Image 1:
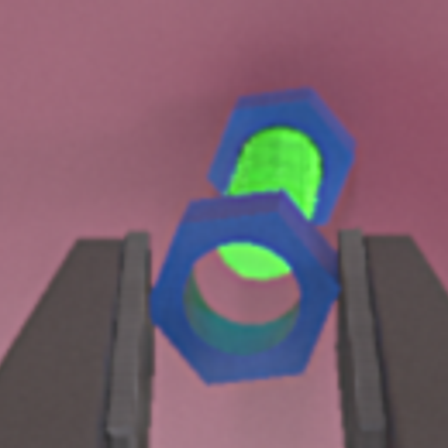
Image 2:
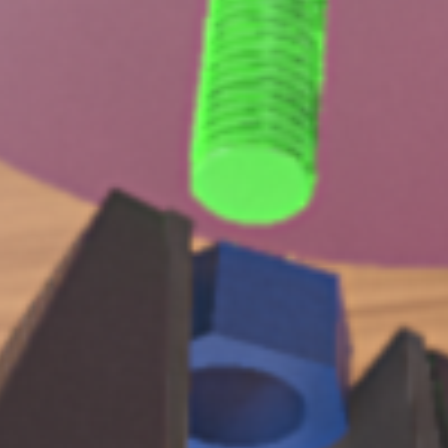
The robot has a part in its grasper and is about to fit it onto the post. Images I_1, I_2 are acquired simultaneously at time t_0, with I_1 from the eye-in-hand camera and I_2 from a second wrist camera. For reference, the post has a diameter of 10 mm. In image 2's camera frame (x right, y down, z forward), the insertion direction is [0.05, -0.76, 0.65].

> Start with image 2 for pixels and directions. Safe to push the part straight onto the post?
Yes. It's lined up and straight, so push it straight on.
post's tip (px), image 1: (260, 235)
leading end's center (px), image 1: (250, 271)
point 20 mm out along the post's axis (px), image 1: (242, 297)
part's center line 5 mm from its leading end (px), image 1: (245, 288)
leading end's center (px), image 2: (240, 312)
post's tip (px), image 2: (251, 186)
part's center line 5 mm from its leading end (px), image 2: (235, 367)
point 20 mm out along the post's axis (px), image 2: (232, 399)
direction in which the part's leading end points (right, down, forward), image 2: [0.04, -0.76, 0.65]
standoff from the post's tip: 12 mm
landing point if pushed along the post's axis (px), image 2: (251, 186)
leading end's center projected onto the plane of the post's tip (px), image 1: (260, 235)
